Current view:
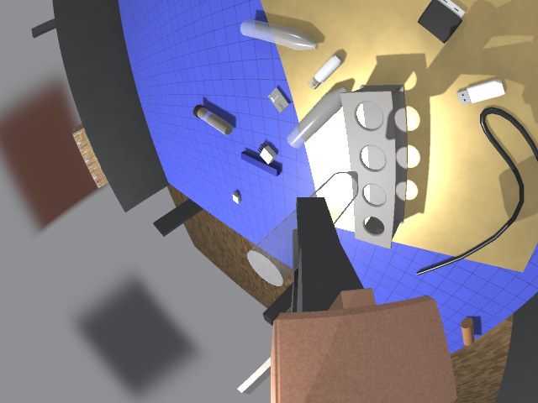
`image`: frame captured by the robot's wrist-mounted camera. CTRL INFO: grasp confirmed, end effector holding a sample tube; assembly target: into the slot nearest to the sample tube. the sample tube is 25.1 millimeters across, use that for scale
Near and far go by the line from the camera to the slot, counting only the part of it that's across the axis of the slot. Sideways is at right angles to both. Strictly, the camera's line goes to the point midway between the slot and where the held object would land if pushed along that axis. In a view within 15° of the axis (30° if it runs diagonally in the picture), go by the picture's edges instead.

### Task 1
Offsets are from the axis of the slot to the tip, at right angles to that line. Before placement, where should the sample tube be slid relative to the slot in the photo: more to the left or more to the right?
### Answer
It should be slid more to the right.

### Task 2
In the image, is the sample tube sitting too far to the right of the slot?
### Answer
No

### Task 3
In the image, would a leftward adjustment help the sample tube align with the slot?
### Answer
No

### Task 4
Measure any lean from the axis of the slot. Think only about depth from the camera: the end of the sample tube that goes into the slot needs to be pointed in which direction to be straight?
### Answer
Toward the camera

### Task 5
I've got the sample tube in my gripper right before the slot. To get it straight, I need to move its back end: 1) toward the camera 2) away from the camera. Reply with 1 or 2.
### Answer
2
